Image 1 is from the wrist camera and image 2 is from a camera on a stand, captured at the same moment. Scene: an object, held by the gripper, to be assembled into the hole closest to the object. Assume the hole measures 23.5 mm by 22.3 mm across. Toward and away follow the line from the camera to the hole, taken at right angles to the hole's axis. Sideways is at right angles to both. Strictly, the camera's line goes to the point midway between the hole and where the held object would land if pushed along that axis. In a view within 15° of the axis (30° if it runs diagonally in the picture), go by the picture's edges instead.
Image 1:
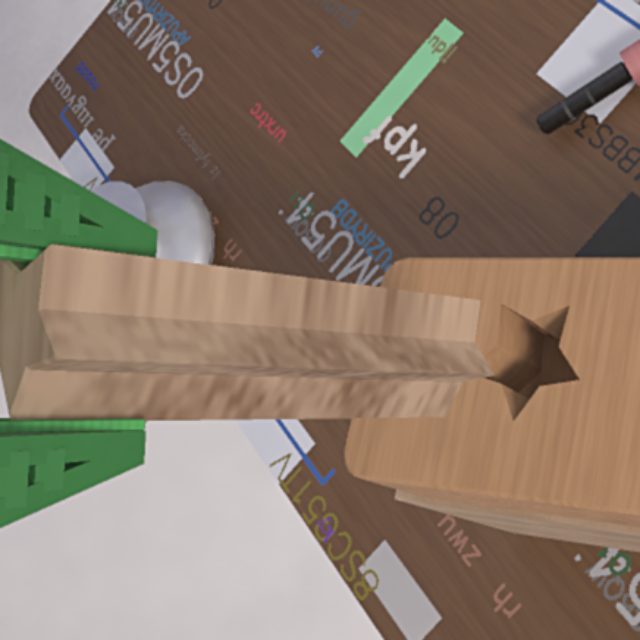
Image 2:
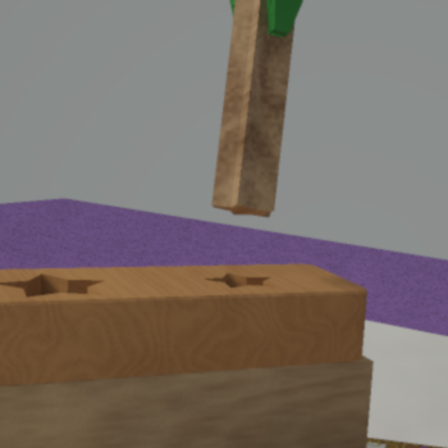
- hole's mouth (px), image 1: (525, 356)
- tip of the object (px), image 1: (450, 352)
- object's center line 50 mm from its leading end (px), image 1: (180, 335)
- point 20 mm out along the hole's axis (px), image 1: (471, 321)
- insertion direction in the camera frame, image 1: [0.45, 0.29, 0.85]
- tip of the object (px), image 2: (245, 211)
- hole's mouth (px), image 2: (241, 280)
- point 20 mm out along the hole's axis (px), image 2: (244, 217)
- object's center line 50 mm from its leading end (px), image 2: (262, 57)
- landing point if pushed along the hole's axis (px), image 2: (241, 276)
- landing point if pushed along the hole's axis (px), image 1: (508, 385)
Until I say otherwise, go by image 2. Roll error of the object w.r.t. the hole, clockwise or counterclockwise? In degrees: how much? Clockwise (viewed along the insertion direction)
clockwise, 0.9 degrees
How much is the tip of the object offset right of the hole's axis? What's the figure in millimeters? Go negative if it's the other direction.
0
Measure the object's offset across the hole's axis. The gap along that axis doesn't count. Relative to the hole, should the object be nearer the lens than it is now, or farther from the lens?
Nearer
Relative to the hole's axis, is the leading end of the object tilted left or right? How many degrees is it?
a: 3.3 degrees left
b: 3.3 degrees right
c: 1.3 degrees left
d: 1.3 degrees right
a
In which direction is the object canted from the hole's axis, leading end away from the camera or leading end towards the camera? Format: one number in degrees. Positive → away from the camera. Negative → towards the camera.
-17.0
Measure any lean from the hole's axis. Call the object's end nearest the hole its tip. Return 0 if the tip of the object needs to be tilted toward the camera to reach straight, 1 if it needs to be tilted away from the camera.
1
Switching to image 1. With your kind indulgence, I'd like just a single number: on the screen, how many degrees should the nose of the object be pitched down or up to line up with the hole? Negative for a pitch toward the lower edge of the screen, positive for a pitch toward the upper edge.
-17.0°
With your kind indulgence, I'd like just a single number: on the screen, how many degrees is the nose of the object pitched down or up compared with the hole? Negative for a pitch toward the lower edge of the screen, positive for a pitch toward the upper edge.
+17.0°
